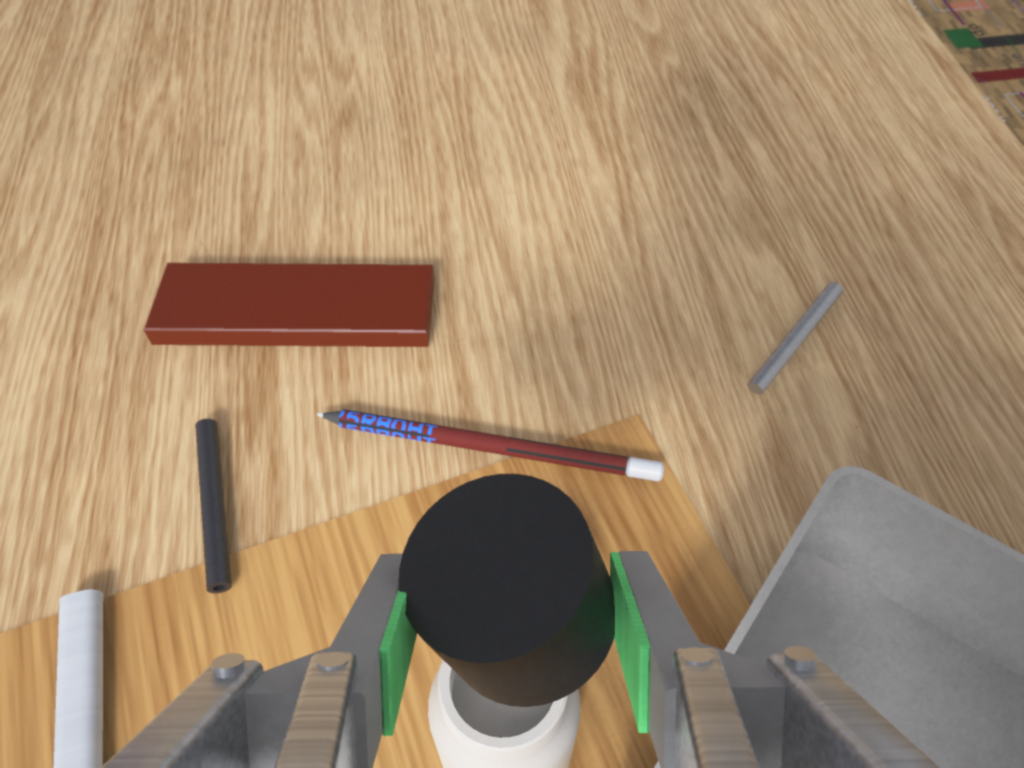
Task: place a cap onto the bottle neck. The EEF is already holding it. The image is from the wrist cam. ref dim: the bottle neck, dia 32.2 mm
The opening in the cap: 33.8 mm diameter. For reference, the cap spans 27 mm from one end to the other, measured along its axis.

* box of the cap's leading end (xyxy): [445, 535, 617, 707]
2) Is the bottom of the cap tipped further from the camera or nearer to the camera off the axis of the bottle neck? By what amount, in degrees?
nearer, 1 degree
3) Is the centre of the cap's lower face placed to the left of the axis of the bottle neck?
no
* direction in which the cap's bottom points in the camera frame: [0.25, 0.57, 0.78]
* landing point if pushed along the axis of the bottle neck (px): (528,677)
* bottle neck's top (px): (503,681)
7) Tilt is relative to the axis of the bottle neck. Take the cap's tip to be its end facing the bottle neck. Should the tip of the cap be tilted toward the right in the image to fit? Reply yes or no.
no
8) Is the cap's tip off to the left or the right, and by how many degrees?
The right, 15°
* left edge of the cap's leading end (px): (445,625)
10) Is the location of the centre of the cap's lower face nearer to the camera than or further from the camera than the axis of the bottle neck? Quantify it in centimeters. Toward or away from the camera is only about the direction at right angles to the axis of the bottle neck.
further, 0.08 cm
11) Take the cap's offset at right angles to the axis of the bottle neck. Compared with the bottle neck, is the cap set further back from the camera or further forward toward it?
Further back
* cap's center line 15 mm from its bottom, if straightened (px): (530,587)
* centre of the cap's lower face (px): (530,615)
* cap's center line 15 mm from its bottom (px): (510,587)
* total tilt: 15 degrees
